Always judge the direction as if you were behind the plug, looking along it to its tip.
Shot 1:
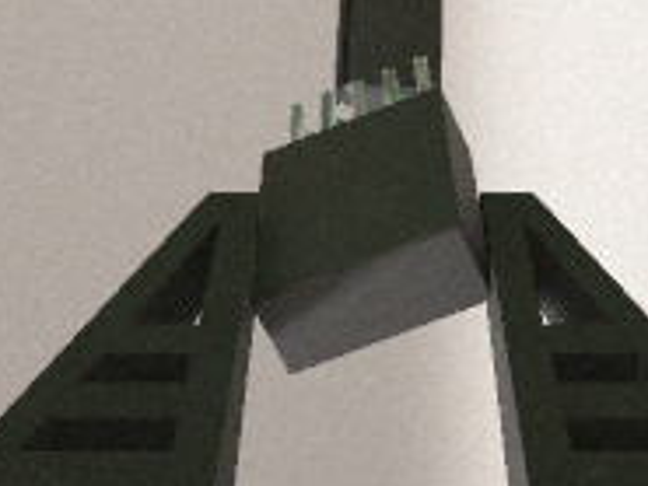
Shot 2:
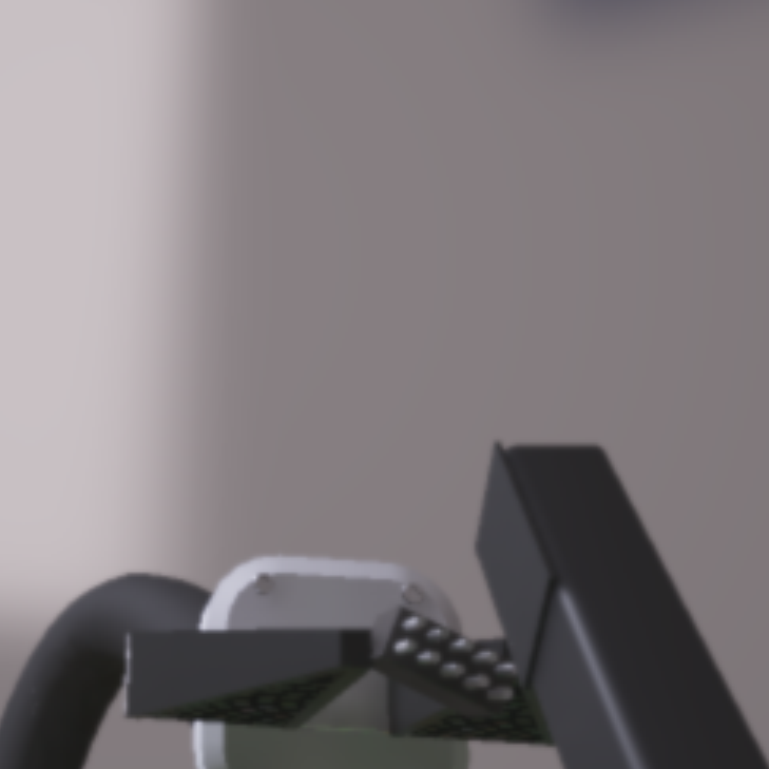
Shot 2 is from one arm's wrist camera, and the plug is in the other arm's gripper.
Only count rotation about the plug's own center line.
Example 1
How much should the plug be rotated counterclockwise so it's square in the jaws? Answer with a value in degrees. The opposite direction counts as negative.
-23
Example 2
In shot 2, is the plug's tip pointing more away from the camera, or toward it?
Toward
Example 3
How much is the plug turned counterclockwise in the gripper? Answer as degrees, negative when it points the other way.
23
